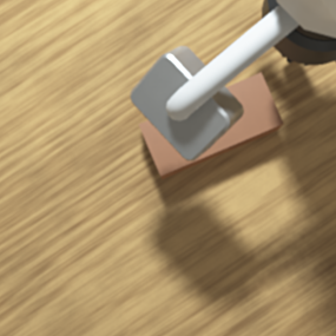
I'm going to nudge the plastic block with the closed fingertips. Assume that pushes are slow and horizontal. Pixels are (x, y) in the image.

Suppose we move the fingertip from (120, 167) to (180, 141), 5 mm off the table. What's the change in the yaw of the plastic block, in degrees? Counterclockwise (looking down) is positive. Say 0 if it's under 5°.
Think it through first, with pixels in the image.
In the image, it goes mostly right.
The center of mass is at (210, 127).
The push's line passes through the center of mass.
Pushing right, through the center of mass, slides it with almost no turn.
Answer: 0
